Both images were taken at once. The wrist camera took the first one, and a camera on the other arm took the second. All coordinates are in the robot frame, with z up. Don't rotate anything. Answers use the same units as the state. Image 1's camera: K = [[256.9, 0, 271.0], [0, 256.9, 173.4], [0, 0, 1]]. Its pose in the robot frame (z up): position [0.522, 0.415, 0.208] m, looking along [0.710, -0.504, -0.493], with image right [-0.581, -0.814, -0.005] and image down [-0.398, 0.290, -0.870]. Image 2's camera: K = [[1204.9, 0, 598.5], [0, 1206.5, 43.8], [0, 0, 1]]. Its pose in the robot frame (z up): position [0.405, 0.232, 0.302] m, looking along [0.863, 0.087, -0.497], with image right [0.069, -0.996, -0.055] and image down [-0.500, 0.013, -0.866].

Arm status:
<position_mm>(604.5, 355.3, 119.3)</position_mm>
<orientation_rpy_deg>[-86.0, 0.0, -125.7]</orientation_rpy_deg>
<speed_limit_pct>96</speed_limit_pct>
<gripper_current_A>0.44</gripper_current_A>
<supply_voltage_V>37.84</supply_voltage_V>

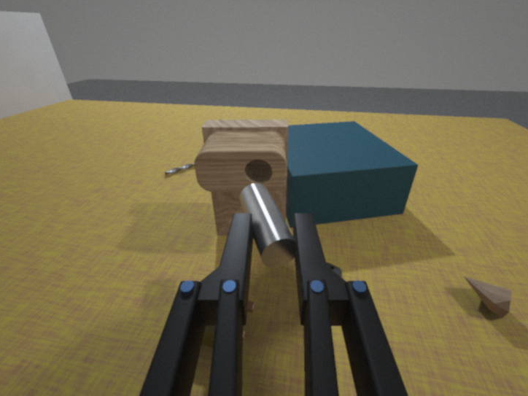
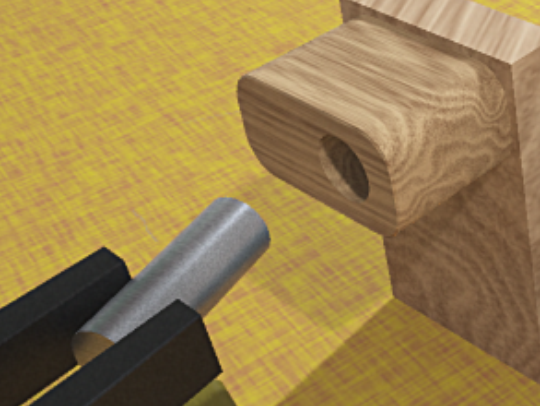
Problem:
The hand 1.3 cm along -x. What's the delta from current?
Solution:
(-13.0, 0.0, 0.0)
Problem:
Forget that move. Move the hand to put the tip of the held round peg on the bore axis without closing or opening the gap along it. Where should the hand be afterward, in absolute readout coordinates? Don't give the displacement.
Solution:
(603.8, 354.4, 118.3)
